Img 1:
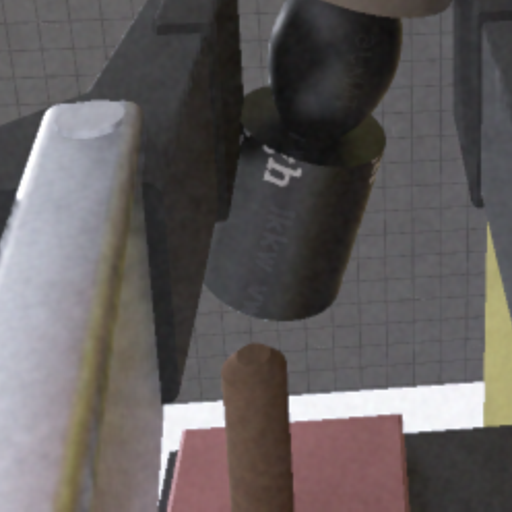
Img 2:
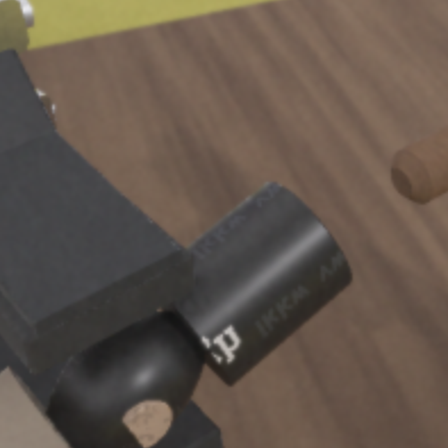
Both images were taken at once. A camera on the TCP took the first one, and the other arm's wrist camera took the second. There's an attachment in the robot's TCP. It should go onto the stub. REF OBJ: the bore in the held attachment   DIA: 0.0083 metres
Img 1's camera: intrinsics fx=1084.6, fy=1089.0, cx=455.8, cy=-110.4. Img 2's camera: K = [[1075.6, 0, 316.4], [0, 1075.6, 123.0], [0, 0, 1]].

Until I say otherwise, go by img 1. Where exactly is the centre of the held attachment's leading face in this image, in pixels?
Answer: (269, 272)

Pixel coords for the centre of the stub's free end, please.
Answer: (253, 354)

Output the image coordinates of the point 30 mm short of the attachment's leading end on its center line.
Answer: (339, 36)

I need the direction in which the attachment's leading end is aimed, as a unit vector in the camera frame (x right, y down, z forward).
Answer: [-0.29, 0.92, 0.26]

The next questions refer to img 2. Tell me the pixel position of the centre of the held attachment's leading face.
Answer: (309, 232)

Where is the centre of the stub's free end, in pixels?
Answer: (401, 182)

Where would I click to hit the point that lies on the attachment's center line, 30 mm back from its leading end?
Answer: (116, 392)

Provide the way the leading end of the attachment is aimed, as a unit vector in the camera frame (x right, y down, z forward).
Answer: [0.75, -0.59, 0.30]

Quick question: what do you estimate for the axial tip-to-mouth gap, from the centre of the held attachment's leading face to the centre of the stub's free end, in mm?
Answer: 13.0 mm

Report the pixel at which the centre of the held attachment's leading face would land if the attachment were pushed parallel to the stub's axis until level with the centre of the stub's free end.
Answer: (387, 190)

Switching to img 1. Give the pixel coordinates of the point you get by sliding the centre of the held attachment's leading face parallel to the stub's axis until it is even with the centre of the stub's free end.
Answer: (274, 369)

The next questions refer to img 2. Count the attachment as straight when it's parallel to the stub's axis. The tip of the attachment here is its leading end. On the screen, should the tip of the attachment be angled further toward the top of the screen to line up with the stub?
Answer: No

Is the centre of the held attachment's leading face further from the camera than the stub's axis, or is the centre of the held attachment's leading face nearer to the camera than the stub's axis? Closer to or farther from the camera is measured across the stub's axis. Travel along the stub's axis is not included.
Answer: Further

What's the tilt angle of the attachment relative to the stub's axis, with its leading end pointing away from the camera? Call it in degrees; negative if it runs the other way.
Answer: -13

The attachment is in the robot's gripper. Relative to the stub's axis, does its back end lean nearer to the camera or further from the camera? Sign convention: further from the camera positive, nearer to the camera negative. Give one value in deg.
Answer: 13
